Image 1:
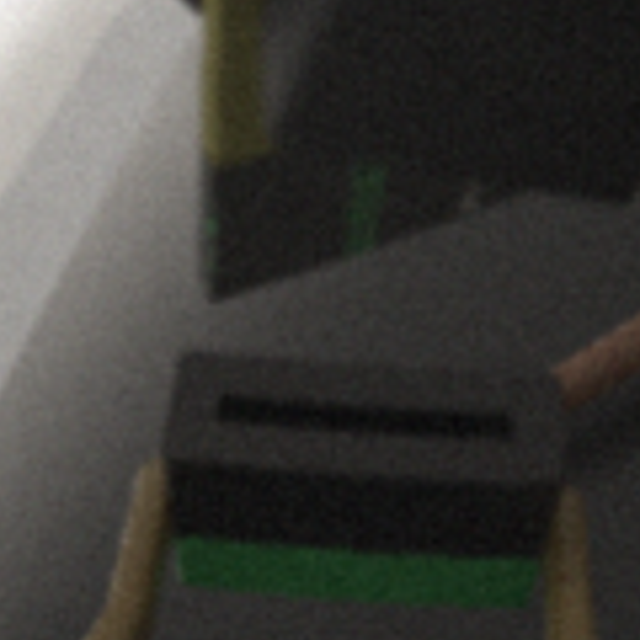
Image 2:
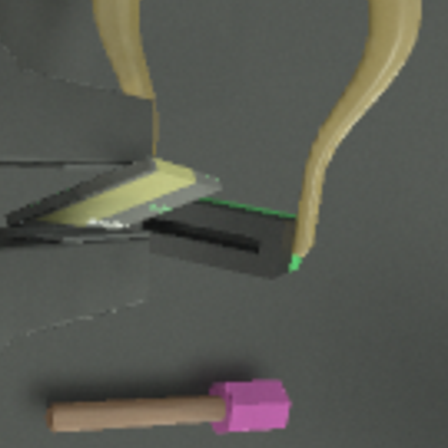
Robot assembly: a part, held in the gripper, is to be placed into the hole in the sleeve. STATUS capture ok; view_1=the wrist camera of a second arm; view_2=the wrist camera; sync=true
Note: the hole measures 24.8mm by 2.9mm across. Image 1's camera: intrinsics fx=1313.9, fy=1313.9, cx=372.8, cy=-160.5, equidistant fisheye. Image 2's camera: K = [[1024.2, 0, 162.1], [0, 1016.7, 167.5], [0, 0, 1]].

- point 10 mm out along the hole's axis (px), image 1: (371, 347)
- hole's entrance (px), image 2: (199, 234)
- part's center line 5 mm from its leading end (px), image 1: (382, 189)
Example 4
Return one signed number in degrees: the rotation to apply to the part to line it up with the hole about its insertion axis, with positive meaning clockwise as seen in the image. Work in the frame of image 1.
31
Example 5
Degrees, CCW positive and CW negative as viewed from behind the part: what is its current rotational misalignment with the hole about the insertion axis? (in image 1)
31°
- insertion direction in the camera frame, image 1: [-0.04, 0.87, 0.50]
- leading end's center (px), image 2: (157, 208)
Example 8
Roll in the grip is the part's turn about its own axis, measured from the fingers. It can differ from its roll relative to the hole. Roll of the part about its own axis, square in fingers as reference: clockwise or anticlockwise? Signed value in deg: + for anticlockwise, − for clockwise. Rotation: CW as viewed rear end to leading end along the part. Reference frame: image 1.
23
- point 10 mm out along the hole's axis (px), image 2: (184, 236)
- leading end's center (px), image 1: (374, 236)
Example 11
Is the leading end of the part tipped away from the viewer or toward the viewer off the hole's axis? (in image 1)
away
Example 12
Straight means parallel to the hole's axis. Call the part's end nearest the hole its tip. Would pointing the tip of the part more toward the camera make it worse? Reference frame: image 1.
No
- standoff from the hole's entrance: 30 mm
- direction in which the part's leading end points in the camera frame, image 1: [-0.10, 0.81, 0.57]
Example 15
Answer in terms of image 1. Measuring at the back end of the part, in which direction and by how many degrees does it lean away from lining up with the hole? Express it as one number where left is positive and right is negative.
-4°
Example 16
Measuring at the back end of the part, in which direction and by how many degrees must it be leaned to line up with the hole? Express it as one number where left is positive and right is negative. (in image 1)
+4°
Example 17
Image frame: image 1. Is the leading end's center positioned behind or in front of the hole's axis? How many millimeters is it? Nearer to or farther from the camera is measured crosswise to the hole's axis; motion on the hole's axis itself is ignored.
in front, 6 mm
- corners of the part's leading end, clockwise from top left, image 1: (198, 281), (519, 170), (535, 191), (211, 306)
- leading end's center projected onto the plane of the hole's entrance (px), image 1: (358, 478)
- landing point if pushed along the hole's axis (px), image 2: (205, 203)
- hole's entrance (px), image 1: (366, 417)
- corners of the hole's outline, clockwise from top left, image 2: (142, 215), (259, 239), (257, 253), (140, 229)
